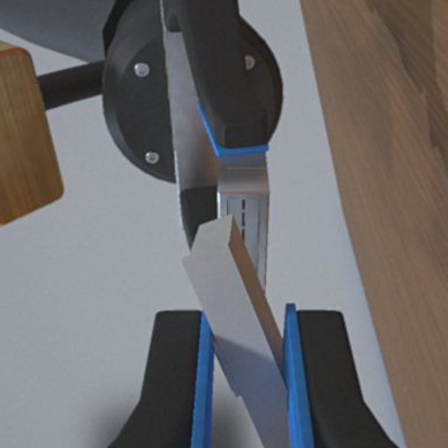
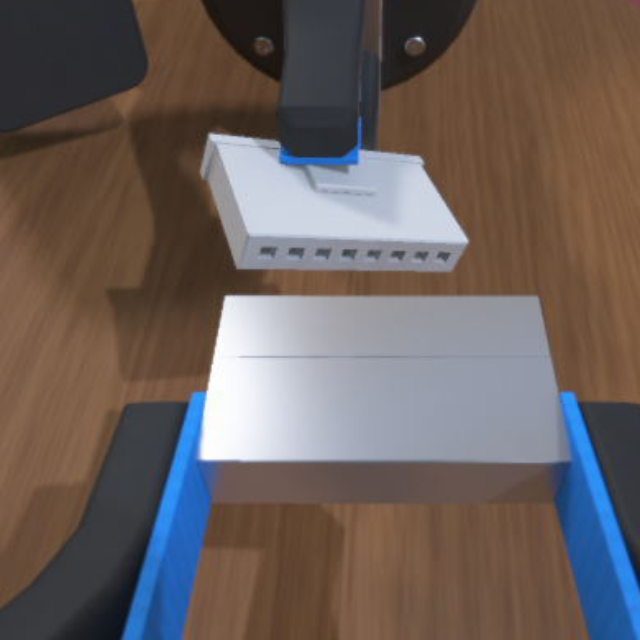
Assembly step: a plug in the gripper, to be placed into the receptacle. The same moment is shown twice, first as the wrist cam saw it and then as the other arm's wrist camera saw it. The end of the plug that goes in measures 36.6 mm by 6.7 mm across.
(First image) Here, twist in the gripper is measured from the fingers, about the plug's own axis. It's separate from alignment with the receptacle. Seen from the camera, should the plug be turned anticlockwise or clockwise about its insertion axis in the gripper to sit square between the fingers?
Clockwise
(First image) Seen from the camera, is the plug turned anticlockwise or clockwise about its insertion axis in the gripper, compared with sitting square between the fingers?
Anticlockwise
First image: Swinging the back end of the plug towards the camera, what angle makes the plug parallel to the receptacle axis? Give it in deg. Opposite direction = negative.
-20
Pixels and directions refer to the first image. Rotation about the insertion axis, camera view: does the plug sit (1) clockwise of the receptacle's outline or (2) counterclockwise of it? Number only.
2
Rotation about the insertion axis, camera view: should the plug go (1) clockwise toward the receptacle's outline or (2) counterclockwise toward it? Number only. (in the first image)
1
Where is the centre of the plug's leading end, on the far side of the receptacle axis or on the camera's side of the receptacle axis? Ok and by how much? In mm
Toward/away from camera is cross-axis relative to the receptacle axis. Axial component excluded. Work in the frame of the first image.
Camera's side, 2.8 mm
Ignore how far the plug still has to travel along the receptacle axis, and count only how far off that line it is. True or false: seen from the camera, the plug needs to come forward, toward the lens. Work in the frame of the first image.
False
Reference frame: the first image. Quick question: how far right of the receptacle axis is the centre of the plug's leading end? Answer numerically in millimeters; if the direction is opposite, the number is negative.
1.3
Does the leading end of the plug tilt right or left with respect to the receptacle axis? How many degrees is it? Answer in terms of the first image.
Right, 1°
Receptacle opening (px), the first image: (243, 269)
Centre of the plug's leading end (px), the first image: (250, 301)
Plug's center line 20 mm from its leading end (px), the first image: (250, 353)
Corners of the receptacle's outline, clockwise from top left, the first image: (226, 200), (260, 200), (256, 325), (228, 325)
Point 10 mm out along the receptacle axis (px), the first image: (243, 300)
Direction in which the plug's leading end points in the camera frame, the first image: [0.03, -0.30, 0.96]
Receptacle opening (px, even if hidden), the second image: (381, 319)
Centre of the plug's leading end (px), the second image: (360, 255)
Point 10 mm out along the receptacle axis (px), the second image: (380, 266)
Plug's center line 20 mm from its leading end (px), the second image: (321, 173)
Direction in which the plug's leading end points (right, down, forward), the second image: [0.34, 0.73, -0.59]
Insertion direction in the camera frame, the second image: [0.00, 0.76, -0.65]
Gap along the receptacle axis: 13.4 mm
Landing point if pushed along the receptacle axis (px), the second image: (359, 325)
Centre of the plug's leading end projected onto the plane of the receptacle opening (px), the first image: (248, 259)
